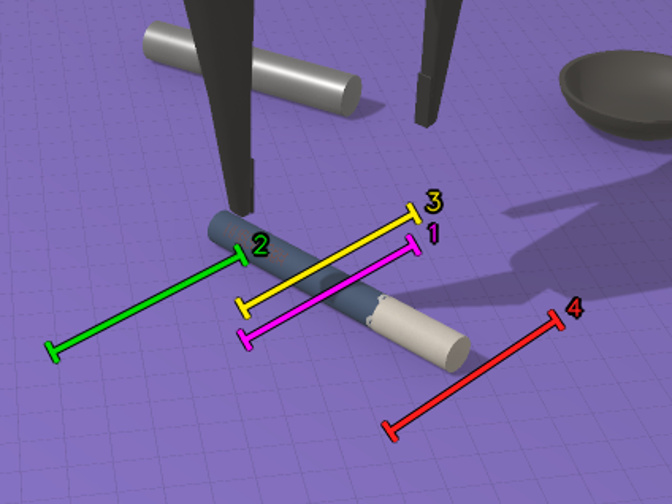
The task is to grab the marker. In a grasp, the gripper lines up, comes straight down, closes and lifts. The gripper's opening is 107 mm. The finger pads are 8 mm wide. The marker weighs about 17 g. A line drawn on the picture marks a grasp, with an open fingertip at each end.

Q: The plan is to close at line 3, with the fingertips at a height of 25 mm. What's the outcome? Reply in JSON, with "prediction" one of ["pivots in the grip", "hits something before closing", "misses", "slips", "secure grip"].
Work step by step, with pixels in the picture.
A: Open fingertips: (242, 308) and (414, 213)
Way in: clear.
Between the pads: nothing. They close 9 mm short of it.
Answer: {"prediction": "misses"}
